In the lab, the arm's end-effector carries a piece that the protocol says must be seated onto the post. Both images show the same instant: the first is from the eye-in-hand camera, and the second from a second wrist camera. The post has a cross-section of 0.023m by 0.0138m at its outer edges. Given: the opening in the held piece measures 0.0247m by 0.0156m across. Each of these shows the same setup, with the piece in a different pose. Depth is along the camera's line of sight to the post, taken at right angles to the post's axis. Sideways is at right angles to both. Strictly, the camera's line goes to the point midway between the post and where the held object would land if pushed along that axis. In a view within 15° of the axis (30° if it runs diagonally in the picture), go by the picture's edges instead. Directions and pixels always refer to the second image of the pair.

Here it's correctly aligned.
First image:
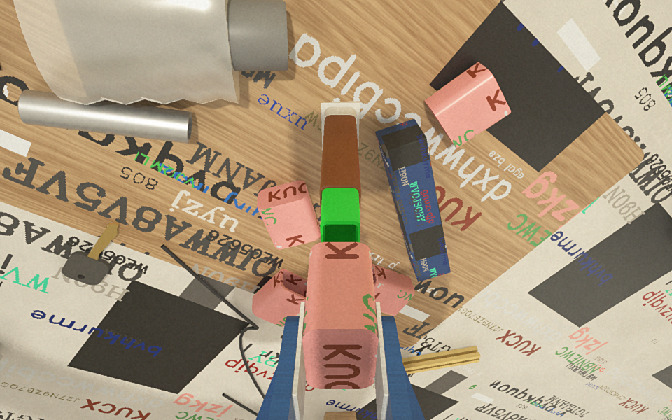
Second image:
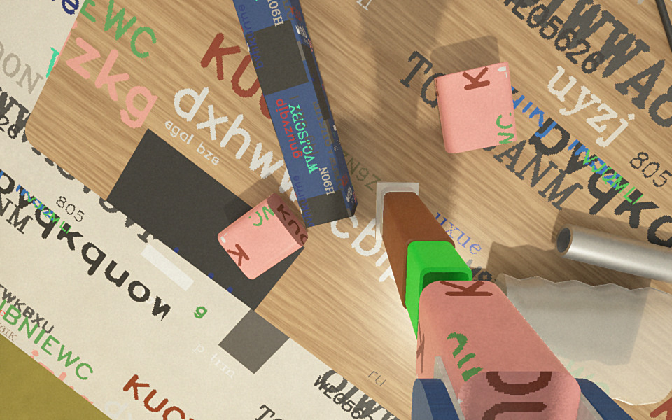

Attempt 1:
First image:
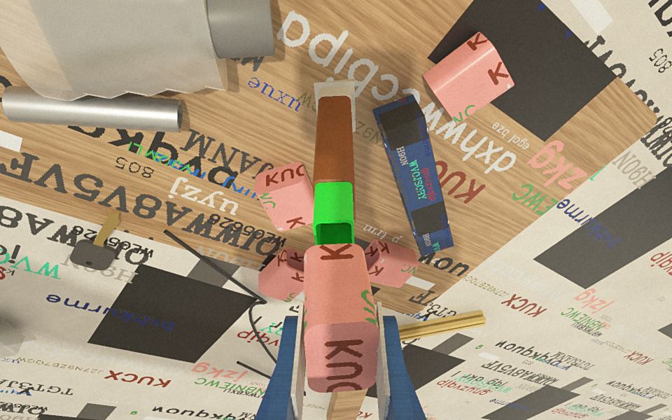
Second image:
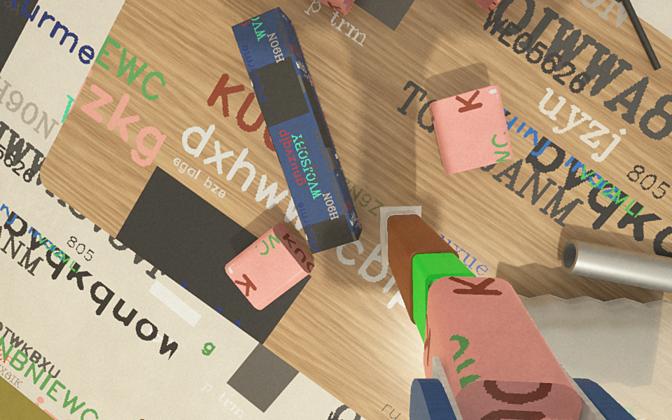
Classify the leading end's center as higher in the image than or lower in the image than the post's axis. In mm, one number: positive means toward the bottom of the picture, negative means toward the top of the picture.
-2.2
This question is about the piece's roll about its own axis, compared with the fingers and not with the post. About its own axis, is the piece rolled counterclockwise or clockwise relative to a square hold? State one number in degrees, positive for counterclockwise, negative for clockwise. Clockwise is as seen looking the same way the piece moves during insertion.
0
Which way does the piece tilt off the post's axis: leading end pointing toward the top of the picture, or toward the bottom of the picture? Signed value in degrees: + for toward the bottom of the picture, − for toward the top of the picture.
-11
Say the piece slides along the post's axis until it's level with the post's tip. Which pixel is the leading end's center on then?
[451, 306]
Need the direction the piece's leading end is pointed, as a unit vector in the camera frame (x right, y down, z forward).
[0.07, -0.34, 0.94]

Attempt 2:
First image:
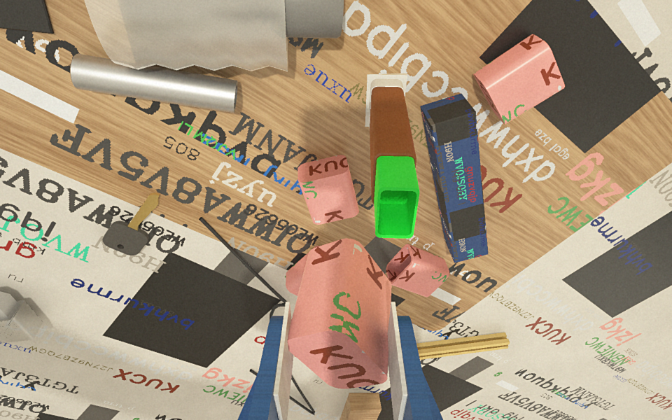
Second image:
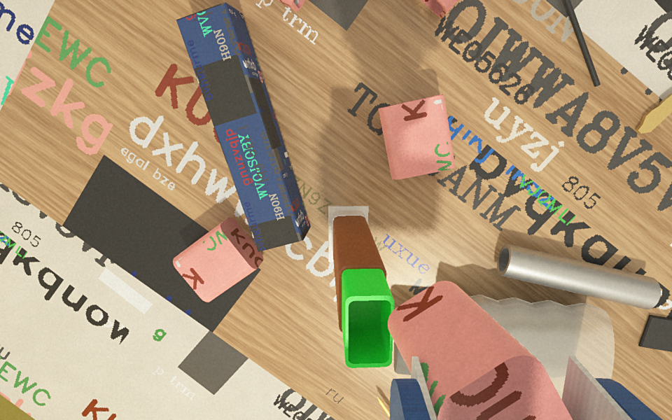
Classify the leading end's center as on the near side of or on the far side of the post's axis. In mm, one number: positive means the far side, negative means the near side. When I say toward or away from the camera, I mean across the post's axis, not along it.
-3.2
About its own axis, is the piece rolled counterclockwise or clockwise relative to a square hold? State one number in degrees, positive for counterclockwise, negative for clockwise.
+31
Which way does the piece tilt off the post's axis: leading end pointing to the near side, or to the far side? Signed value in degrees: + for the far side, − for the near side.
+1
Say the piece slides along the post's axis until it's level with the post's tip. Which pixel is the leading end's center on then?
[423, 303]
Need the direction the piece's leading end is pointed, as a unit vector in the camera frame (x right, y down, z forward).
[-0.13, -0.19, 0.97]

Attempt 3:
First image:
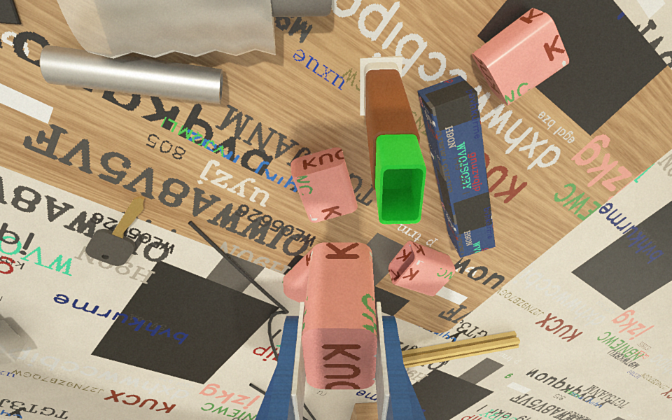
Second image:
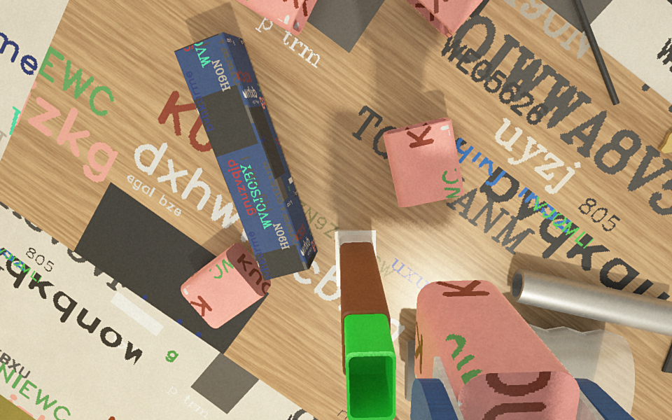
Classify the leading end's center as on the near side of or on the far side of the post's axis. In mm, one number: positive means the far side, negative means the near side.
-17.9
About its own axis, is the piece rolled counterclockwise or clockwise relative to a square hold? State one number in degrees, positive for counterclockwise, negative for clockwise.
+1
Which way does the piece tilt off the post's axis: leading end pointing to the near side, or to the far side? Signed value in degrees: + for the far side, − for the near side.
0
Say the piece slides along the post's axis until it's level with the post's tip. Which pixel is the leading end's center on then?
[443, 310]
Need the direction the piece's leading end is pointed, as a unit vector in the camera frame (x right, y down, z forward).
[-0.02, -0.27, 0.96]

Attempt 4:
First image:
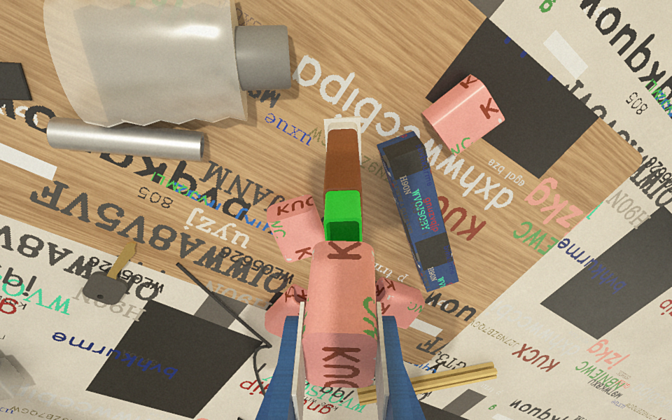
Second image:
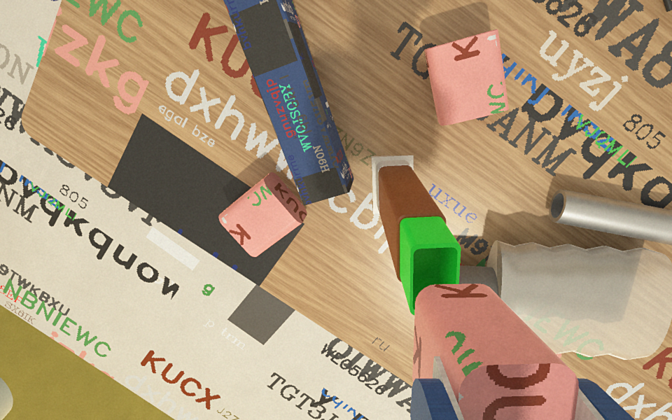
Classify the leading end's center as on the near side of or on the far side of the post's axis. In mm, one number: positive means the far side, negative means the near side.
+4.0
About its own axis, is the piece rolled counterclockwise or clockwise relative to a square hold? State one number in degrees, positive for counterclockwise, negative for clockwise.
0
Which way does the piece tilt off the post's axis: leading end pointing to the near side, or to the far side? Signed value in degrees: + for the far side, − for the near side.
+6
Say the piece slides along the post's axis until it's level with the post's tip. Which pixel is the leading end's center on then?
[434, 293]
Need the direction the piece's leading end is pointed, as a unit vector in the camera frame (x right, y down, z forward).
[-0.04, -0.20, 0.98]

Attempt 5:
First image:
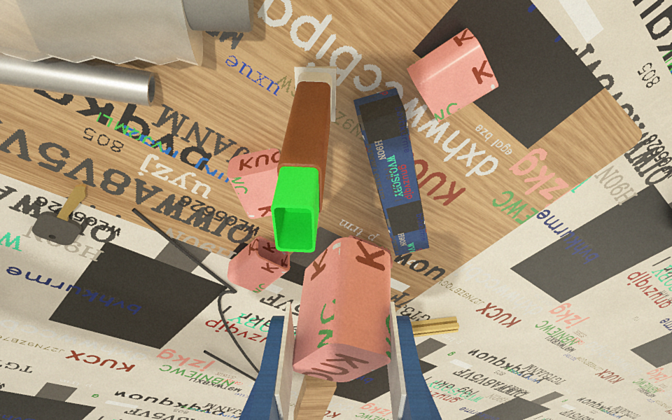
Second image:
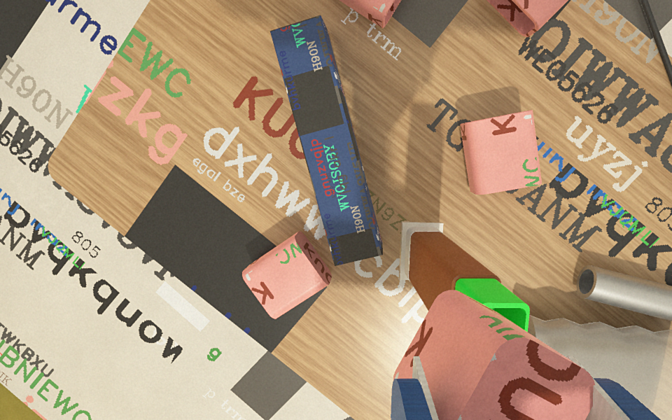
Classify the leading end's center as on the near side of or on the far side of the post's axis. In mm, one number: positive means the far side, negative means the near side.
-13.6
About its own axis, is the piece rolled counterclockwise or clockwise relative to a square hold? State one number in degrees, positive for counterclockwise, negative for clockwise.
-29
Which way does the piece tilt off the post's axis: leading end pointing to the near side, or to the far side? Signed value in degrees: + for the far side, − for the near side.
+4
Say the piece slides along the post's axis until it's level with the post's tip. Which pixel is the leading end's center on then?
[436, 331]
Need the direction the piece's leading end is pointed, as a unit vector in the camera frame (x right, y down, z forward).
[-0.08, -0.03, 1.00]
